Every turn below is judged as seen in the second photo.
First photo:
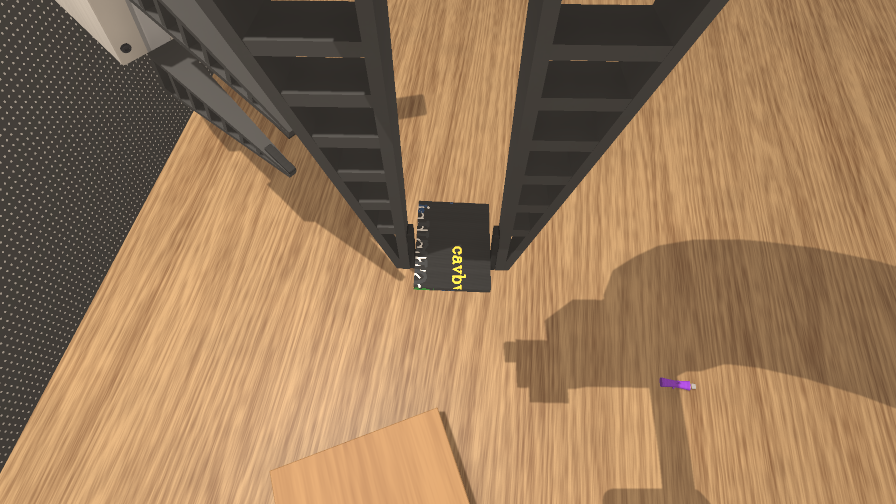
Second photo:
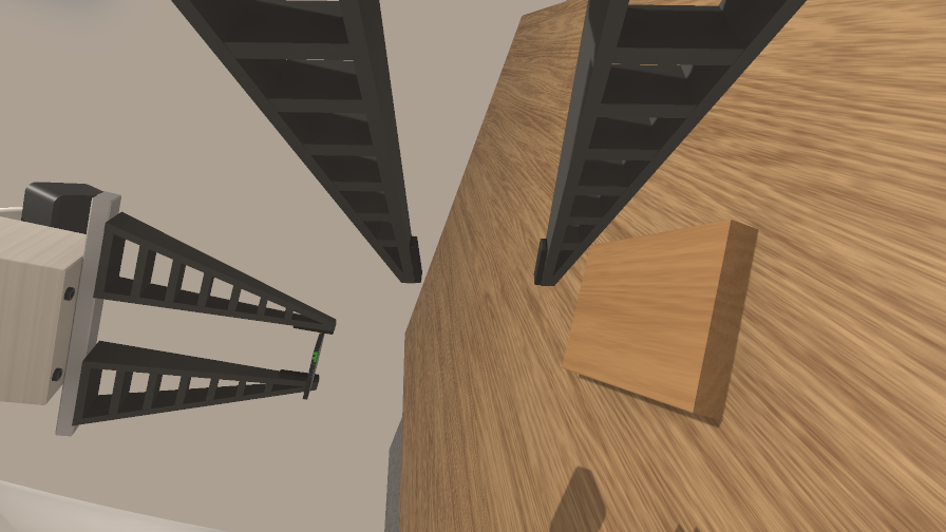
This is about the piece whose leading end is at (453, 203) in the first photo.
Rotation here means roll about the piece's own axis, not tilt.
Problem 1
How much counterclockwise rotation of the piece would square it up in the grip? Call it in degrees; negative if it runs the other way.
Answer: -3
